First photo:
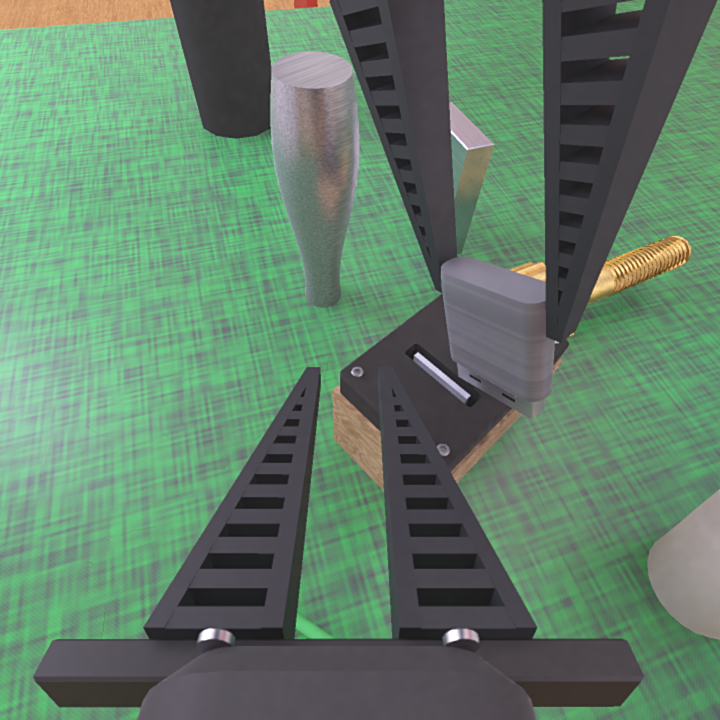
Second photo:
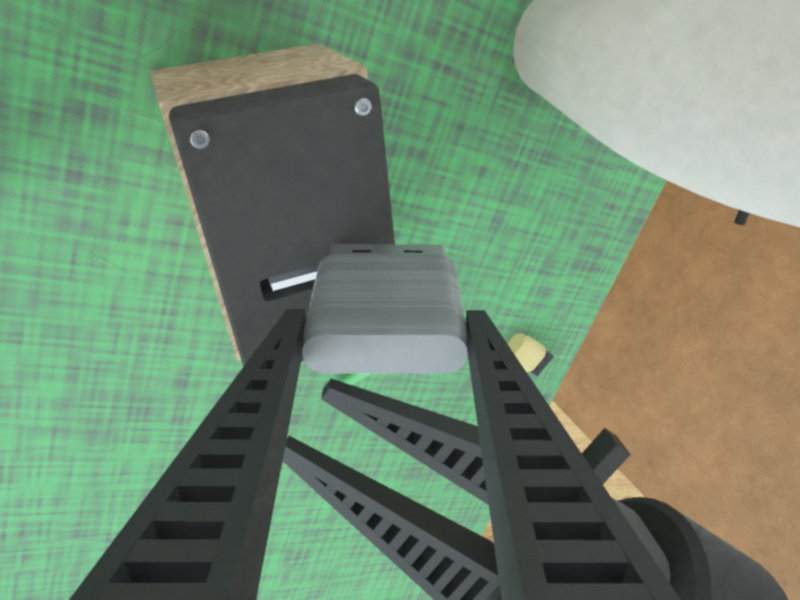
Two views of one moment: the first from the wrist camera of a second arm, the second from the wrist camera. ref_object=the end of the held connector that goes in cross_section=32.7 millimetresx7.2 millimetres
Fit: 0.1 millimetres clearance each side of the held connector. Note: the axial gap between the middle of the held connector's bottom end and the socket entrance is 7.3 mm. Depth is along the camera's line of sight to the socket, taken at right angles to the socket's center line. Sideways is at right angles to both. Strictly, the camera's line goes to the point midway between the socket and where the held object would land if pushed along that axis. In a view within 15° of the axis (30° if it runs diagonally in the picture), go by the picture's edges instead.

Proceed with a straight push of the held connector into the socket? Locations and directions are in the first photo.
No. Tilt the held connector's rear end 21° to the right and 7° nearer to the camera, pivoting on its leading end. Twist it 5° anticlockwise, as seen from its rear end. Move the held connector 20.7 mm to the left and 1.6 mm further from the camera. Then slide it straight in.
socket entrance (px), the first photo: [442, 373]
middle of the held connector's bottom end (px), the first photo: [498, 390]
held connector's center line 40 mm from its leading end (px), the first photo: [493, 295]
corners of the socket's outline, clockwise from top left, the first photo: [403, 352], [416, 342], [482, 396], [470, 408]
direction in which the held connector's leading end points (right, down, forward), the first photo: [0.23, 0.75, 0.62]
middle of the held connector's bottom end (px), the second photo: [387, 254]
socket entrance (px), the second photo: [316, 276]
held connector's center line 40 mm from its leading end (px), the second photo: [385, 338]
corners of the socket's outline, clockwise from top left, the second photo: [258, 280], [367, 251], [370, 272], [264, 302]
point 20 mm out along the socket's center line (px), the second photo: [336, 309]
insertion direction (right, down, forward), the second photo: [-0.38, -0.48, 0.79]
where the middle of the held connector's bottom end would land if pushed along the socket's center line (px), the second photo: [378, 244]
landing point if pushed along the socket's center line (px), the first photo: [492, 400]
